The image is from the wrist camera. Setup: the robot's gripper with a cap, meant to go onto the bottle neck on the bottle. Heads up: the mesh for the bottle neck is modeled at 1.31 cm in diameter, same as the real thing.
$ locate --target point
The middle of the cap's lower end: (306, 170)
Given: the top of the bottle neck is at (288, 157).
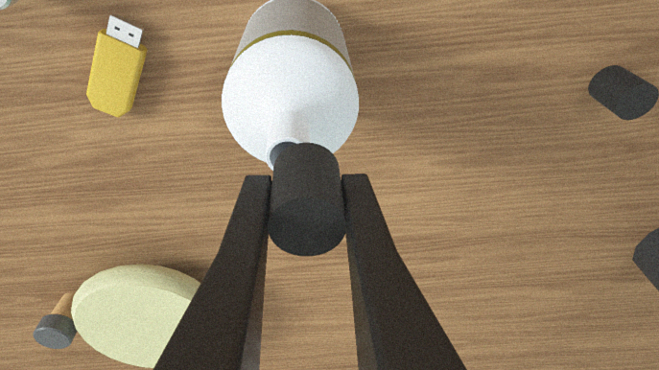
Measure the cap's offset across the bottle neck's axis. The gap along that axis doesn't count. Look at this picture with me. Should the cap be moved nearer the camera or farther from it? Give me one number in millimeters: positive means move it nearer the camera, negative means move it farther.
-2 mm
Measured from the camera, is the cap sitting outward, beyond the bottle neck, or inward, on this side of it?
Inward
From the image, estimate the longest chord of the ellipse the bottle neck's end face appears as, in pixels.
45
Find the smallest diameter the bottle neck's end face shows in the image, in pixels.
38
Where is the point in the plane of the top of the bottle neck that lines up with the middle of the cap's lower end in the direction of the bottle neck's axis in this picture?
(306, 152)
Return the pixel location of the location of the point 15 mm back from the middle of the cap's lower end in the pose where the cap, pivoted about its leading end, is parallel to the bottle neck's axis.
(306, 205)
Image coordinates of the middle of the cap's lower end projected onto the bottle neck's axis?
(287, 176)
